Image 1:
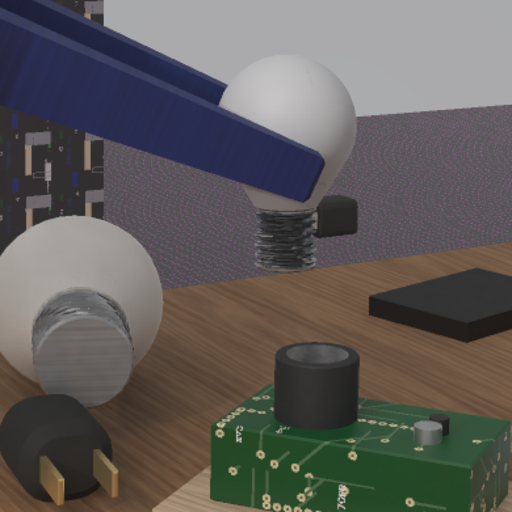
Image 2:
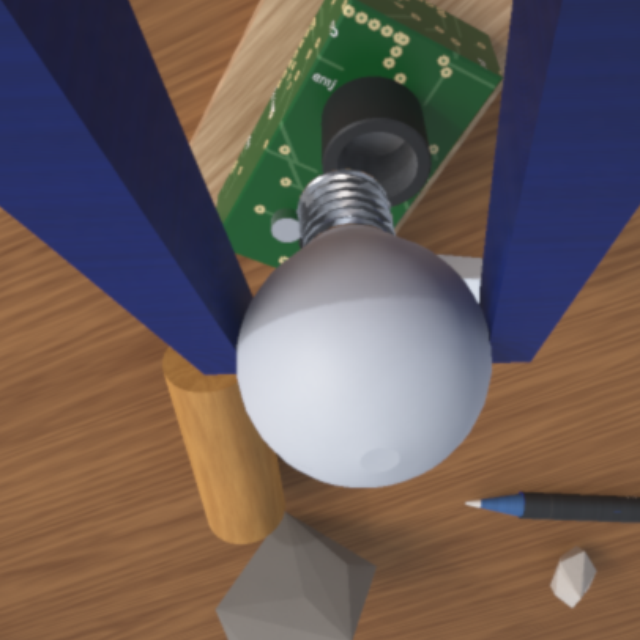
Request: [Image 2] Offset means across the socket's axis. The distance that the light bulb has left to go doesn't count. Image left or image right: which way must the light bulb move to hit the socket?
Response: Image right
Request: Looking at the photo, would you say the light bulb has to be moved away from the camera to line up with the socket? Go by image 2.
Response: Yes
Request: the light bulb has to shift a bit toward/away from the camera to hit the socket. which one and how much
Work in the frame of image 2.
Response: away, 8.9 mm
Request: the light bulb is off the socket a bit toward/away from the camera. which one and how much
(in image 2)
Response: toward, 8.9 mm
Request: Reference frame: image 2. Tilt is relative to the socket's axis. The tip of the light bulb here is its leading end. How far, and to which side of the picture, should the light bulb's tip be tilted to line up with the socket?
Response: 3° to the right
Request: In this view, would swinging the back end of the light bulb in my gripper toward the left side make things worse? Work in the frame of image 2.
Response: No
